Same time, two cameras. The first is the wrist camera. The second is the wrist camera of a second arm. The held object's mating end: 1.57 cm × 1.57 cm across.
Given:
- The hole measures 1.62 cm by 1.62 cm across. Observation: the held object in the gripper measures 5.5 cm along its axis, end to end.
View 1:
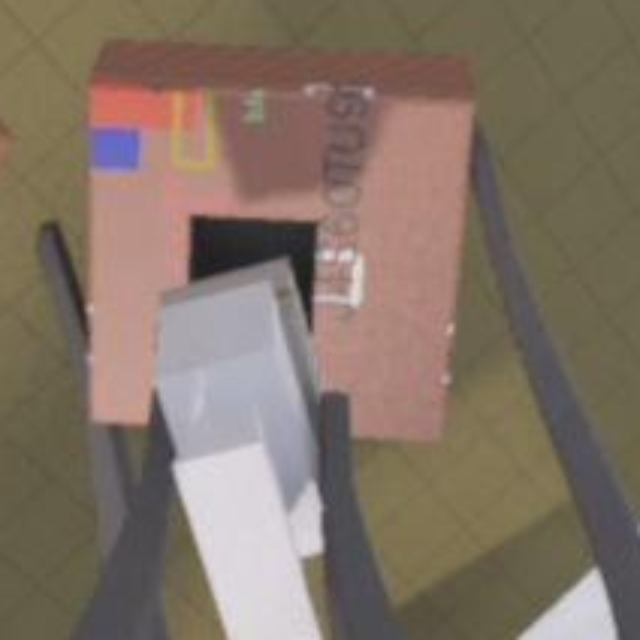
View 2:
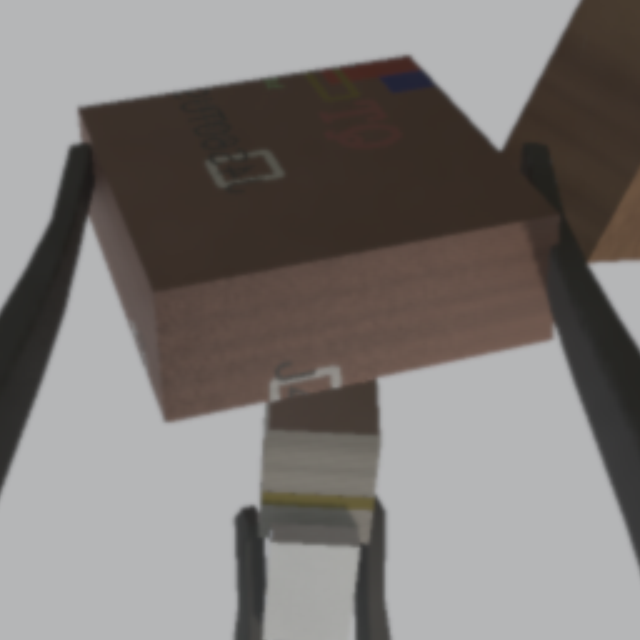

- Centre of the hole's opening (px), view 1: (251, 276)
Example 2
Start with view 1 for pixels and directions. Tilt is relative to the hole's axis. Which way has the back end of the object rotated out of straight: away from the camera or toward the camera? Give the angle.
Toward the camera, 5.9°
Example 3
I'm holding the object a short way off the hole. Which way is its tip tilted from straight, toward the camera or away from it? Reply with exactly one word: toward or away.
away
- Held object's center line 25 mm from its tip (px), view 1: (243, 418)
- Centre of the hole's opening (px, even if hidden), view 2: (324, 278)
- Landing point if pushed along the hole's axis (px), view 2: (319, 267)
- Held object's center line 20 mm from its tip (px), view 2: (313, 501)
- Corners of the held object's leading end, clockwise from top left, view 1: (163, 291), (284, 259), (317, 371), (198, 402)
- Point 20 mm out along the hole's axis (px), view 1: (242, 347)
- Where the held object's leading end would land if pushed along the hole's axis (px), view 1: (251, 258)
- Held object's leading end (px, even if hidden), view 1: (240, 331)
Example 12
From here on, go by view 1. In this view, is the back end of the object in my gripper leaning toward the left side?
No
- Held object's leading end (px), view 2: (323, 396)
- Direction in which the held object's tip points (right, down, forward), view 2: [0.07, -0.86, -0.50]
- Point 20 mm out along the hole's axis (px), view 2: (328, 401)
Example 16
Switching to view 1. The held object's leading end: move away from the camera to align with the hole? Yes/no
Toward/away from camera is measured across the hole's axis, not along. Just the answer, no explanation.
Yes
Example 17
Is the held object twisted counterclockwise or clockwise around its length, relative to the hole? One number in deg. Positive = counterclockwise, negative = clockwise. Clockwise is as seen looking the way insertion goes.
17.5
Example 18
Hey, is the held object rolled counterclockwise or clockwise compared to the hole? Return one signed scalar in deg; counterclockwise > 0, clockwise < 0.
17.5
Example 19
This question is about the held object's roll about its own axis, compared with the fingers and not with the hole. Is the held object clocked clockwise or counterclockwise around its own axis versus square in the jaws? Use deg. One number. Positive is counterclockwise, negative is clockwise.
17.6
